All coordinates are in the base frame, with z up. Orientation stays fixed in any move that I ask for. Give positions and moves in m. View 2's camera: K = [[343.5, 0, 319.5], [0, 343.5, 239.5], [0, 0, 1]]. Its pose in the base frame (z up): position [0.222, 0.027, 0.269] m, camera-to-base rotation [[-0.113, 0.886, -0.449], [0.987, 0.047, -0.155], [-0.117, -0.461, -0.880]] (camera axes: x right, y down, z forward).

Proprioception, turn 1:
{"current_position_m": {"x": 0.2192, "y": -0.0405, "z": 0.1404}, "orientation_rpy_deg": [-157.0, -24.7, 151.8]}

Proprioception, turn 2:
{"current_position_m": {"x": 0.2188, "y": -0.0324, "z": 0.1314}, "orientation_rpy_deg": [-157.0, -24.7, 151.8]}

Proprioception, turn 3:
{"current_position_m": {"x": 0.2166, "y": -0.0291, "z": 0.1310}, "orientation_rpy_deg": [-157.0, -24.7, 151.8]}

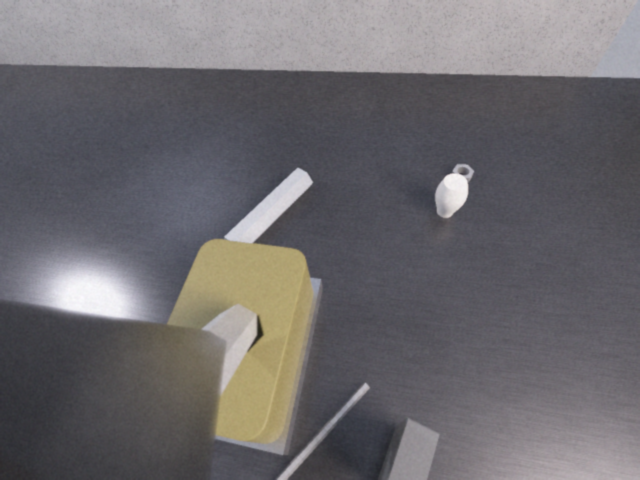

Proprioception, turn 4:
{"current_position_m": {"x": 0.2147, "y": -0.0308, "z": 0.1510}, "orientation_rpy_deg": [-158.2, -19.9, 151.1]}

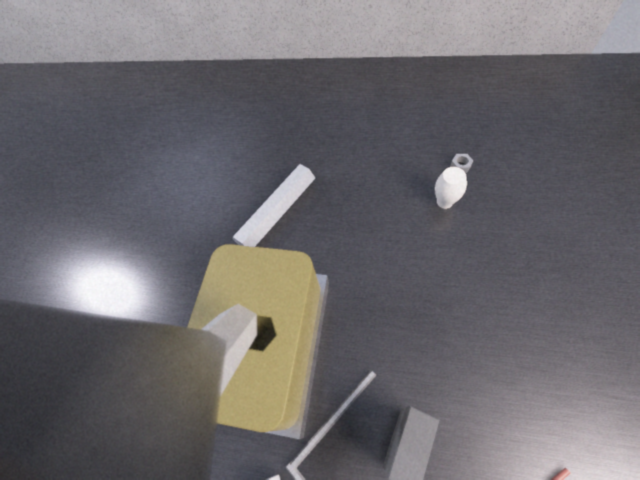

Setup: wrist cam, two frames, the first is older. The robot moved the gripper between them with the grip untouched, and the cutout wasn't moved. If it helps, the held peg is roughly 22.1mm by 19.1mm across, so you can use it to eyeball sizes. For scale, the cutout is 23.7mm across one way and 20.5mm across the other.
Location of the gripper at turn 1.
{"x": 0.2192, "y": -0.0405, "z": 0.1404}
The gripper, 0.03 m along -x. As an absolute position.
{"x": 0.1847, "y": -0.0308, "z": 0.1510}
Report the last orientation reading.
[-158.2, -19.9, 151.1]
